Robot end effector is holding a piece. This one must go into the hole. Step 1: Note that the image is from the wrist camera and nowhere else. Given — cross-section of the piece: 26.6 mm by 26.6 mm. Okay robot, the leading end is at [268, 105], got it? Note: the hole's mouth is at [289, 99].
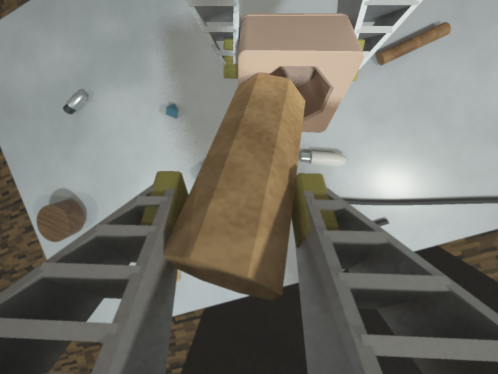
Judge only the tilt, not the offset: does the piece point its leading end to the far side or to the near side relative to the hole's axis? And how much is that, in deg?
Far side, 9 degrees
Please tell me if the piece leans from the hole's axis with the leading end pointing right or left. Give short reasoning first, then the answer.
Leading end at [268, 105]
50 mm back along its center line: [236, 219]
If it were straight, that would be at [271, 231]
The difference has a component of 31.3 px left
At about 3.58 px/mm, that's 31.3 / 3.58 = 8.7 mm
Its tail end leans asin(8.7 / 50) = 10° that way, so its leading end points right
Final answer: Right
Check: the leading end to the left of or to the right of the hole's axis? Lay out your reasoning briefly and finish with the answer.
Leading end at [268, 105], hole at [289, 99]
Gap along the axis ≈ 3.4 mm
Pushed straight in, it lands at [268, 99]
Its miss has a component of 21.2 px left
Scale that way ≈ 2.49 px/mm
Offset = 21.2 / 2.49 = 8.5 mm
Final answer: Left
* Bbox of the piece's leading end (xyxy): [236, 73, 303, 130]
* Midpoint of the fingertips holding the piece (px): [238, 185]
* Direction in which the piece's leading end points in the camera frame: [0.28, -0.76, 0.59]
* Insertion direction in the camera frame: [0.08, -0.85, 0.52]
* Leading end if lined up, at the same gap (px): [289, 105]
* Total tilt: 13 degrees
